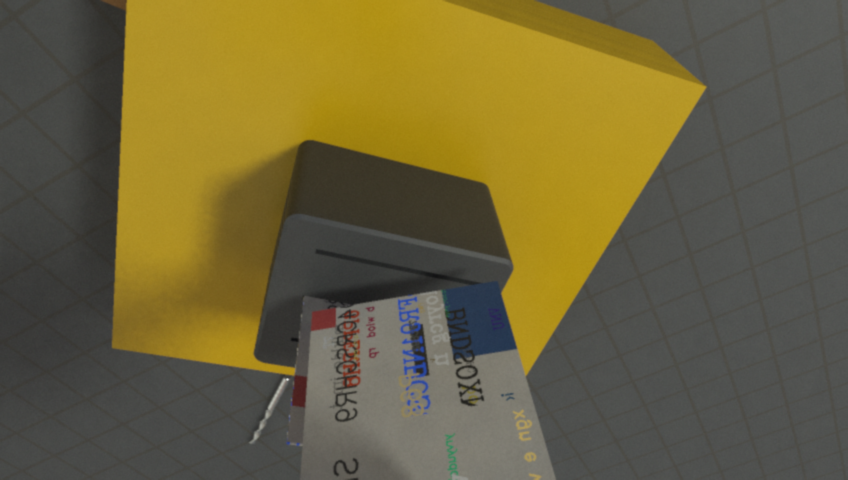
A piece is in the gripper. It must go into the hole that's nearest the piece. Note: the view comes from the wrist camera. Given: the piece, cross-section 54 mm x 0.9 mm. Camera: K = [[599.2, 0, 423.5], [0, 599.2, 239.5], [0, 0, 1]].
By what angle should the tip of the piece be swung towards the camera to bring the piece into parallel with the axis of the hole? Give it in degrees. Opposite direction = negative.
-1
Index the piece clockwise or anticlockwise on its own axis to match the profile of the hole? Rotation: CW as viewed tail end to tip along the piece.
clockwise
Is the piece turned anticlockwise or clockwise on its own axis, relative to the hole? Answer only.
anticlockwise
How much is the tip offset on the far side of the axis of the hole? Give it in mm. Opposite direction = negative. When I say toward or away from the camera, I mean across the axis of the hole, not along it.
1.1
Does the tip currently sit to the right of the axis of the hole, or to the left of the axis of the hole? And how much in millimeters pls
0.9 mm left
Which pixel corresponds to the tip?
(405, 296)
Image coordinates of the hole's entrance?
(405, 269)
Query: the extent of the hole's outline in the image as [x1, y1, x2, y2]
[317, 249, 488, 288]
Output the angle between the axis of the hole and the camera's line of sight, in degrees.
40
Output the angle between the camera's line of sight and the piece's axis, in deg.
43
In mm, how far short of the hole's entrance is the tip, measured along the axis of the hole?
11.0 mm
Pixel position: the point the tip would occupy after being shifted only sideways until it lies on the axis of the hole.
(407, 293)
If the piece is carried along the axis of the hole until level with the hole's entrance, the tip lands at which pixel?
(403, 272)
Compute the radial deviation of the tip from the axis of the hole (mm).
1.4
